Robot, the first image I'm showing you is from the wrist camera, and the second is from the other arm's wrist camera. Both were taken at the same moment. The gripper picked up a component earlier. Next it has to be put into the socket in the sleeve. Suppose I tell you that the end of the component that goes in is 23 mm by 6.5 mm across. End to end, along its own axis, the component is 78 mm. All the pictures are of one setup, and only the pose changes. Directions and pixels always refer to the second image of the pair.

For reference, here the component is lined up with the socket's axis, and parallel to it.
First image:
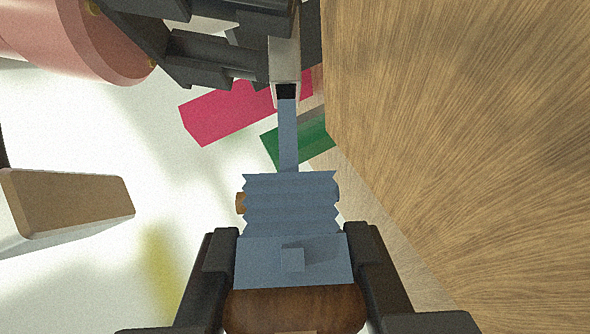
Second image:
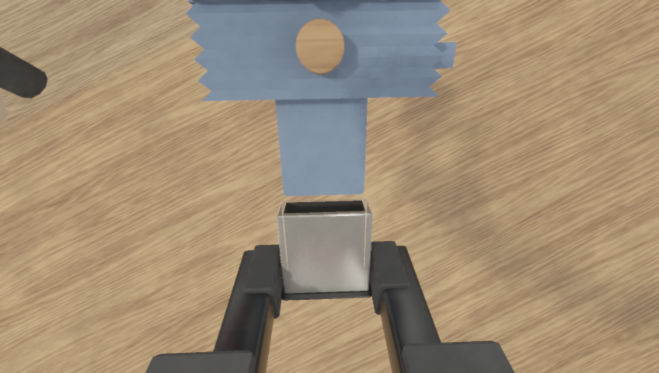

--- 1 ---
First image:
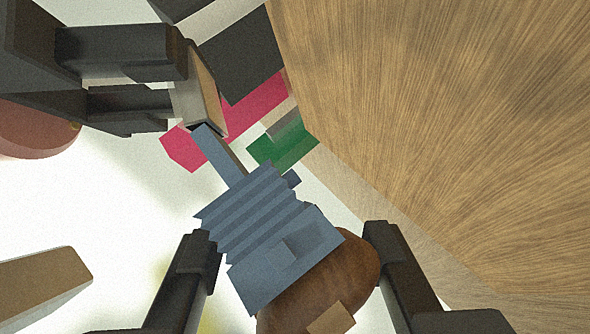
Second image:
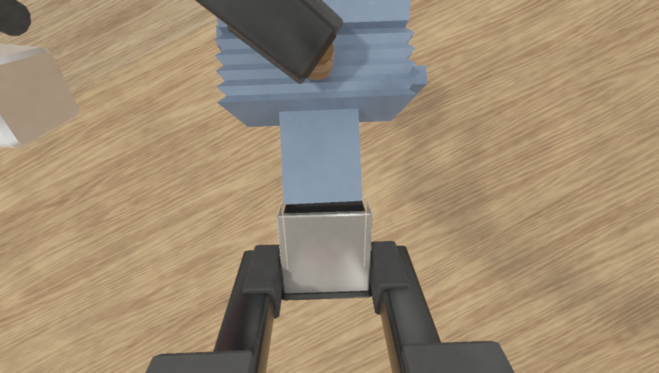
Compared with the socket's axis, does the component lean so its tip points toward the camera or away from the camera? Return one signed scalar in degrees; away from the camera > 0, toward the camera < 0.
-22

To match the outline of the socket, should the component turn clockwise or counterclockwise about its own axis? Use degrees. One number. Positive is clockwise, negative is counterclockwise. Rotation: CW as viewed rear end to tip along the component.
0

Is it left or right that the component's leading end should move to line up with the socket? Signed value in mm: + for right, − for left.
0.3
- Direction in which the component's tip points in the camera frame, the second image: [0.05, 1.00, 0.00]

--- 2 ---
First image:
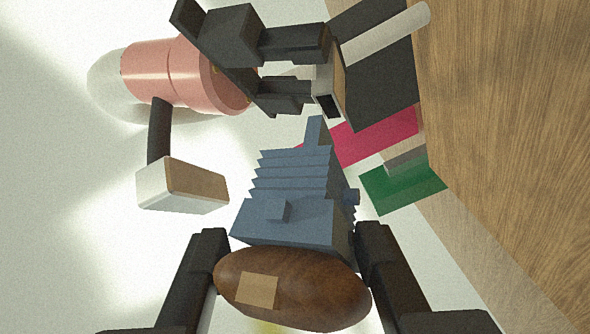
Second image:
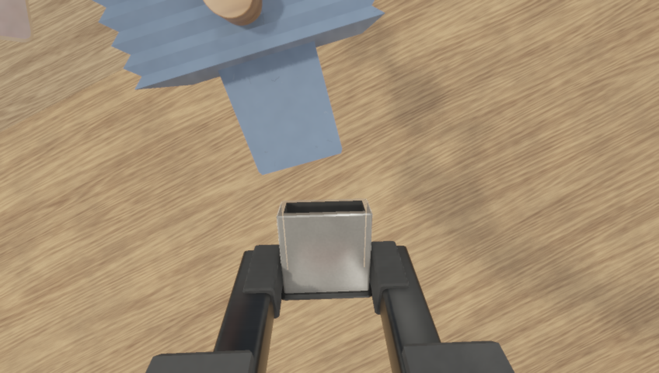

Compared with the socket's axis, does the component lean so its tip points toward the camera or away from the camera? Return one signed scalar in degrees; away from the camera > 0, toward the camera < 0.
1

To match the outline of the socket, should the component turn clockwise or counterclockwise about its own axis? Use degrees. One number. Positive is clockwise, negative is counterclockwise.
1

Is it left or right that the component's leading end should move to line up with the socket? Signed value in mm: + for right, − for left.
6.0
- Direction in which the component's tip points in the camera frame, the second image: [0.26, 0.88, 0.39]

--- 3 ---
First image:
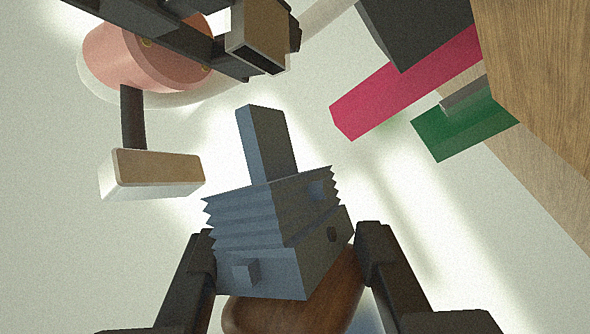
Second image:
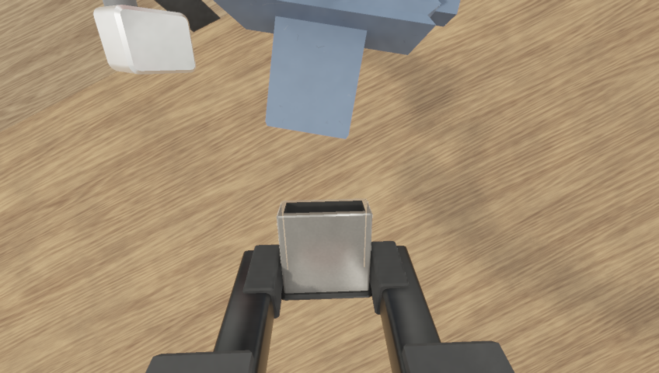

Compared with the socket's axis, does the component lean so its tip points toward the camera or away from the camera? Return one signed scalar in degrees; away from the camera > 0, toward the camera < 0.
-6

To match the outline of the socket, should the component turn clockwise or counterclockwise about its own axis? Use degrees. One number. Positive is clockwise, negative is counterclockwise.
-6

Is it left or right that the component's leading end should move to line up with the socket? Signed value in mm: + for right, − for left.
4.0
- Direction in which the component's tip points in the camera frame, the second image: [-0.16, 0.95, 0.25]
